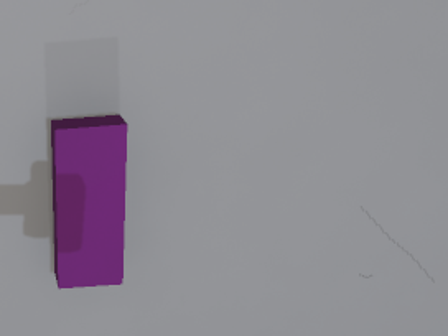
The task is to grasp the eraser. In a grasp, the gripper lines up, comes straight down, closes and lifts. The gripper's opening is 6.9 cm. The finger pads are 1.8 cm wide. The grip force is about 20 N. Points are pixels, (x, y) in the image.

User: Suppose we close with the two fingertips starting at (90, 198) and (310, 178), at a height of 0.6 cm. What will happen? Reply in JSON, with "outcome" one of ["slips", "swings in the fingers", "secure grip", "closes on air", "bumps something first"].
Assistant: {"outcome": "bumps something first"}
